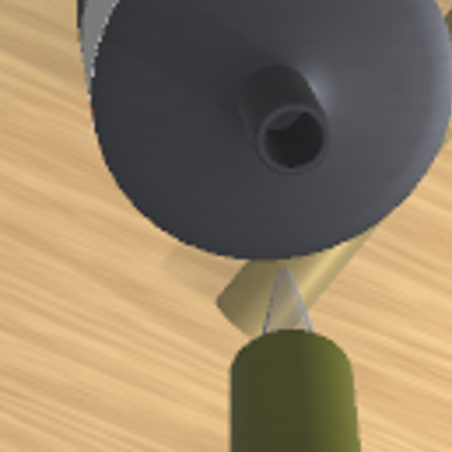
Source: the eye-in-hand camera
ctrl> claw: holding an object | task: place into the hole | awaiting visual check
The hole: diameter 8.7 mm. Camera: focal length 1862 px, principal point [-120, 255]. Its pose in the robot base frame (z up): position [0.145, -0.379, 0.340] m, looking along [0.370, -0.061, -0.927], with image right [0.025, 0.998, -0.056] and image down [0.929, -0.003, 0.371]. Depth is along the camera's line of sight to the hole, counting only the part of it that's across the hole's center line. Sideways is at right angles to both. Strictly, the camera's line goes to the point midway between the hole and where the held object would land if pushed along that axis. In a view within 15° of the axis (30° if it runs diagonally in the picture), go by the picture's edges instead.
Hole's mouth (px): [293, 139]
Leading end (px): [284, 272]
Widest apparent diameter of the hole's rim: 61 px
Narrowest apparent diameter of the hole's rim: 56 px
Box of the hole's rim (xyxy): [263, 110, 324, 167]
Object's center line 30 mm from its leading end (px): [294, 446]
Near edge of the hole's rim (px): [282, 113]
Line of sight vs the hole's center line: 20 degrees
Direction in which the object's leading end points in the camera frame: [0.14, -0.57, 0.81]
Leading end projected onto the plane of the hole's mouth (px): [221, 109]
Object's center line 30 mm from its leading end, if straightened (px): [328, 388]

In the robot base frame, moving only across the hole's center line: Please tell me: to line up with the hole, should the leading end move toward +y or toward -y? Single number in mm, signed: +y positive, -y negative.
11

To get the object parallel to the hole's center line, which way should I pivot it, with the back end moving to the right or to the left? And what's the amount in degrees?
Right, 10 degrees

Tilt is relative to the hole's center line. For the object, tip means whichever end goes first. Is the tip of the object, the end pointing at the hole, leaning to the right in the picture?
Yes

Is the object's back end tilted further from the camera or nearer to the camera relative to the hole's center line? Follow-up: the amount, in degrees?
Further, 10 degrees

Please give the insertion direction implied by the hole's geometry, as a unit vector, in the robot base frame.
[0.00, 0.00, -1.00]

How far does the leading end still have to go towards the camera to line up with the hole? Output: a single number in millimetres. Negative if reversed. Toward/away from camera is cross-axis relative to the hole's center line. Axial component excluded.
-9

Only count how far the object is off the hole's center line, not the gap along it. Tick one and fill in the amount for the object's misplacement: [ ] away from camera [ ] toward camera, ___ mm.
Toward camera, 9 mm

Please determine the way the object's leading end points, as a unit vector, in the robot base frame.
[-0.23, 0.09, -0.97]
